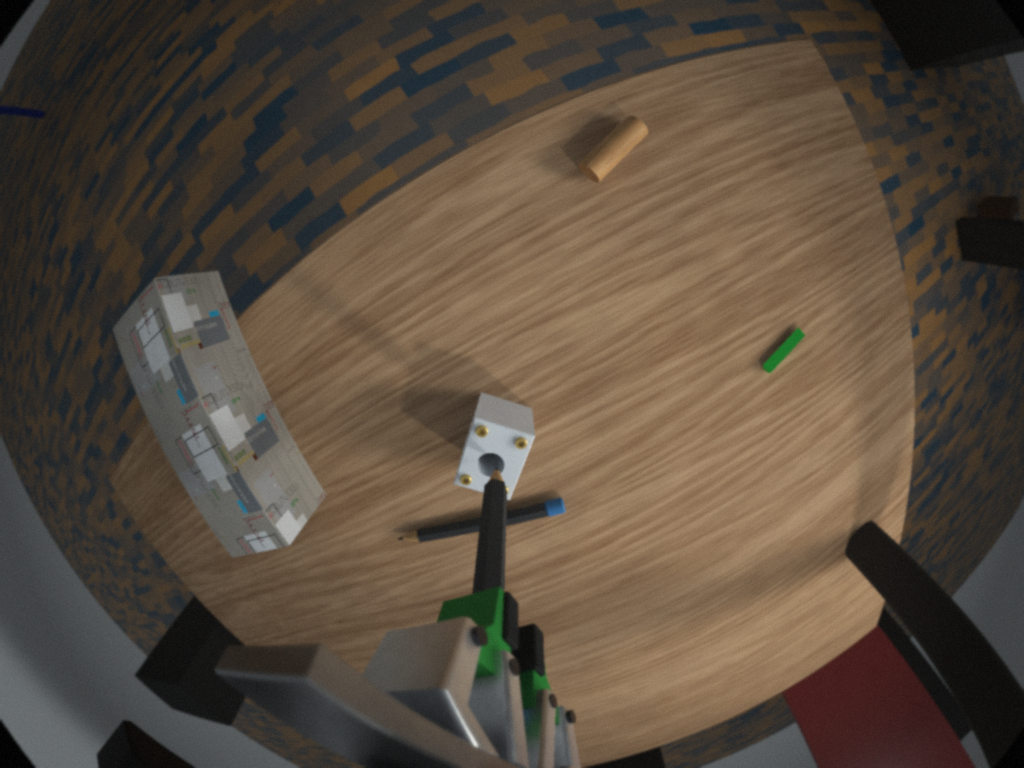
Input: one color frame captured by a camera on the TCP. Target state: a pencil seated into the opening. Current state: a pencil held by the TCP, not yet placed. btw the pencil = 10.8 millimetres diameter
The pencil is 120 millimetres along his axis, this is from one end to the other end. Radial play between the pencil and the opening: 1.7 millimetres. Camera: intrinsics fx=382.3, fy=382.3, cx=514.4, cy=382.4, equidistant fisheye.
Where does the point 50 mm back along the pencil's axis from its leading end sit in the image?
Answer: x=492, y=534
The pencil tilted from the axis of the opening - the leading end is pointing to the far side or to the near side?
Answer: near side
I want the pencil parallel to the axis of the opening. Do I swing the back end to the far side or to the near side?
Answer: near side
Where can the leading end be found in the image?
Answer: x=497, y=468
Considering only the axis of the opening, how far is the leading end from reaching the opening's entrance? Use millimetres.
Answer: 6.7 mm
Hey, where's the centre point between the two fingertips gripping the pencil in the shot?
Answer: x=494, y=621
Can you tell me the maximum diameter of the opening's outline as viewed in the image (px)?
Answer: 28 px
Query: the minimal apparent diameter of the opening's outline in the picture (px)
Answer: 24 px
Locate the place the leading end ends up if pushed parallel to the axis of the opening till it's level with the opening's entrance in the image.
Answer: x=497, y=461
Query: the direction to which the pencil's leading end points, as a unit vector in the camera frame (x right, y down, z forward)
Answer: [0.00, -0.32, 0.95]
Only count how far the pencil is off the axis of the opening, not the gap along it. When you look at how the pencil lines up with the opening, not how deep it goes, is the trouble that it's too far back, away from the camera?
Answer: No
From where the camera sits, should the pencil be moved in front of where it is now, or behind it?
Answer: behind
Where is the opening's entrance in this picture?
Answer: x=490, y=464
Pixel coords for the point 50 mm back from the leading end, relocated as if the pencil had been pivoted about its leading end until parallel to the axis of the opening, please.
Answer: x=491, y=531
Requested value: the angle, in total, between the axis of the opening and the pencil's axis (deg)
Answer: 2°
